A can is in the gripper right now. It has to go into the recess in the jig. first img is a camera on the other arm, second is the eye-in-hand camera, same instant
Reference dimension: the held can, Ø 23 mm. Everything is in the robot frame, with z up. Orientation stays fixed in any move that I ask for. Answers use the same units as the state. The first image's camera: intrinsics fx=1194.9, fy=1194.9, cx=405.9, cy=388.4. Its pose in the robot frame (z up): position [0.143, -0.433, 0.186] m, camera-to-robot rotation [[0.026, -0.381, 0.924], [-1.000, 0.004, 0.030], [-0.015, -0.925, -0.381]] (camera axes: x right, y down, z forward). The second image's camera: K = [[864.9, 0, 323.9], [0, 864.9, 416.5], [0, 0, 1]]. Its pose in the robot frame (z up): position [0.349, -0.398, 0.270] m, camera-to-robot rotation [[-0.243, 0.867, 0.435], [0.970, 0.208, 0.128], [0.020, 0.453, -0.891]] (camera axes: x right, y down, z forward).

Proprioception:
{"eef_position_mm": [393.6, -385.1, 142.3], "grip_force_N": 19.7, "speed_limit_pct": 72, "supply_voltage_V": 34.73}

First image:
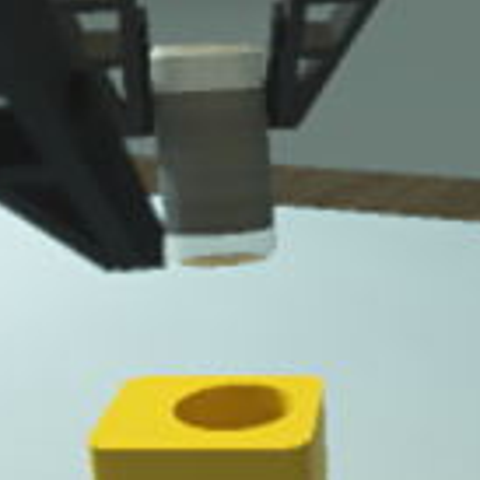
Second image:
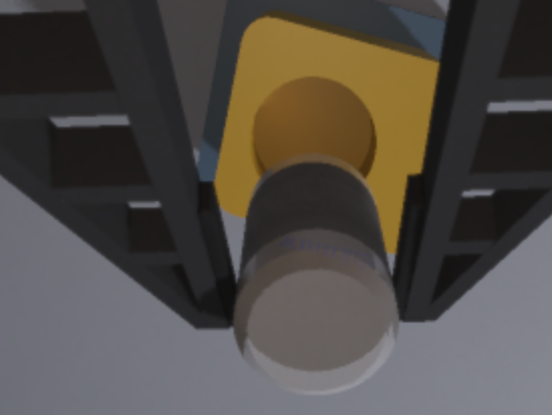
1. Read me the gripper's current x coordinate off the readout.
393.6 mm
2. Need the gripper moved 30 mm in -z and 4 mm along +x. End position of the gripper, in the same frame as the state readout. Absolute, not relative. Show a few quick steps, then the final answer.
Now at [393.6, -385.1, 142.3]
Move by [4.0, 0.0, -30.0]
x: 393.6 + 4.0 = 397.6
y: -385.1 + 0.0 = -385.1
z: 142.3 - 30.0 = 112.3
=> [397.6, -385.1, 112.3]
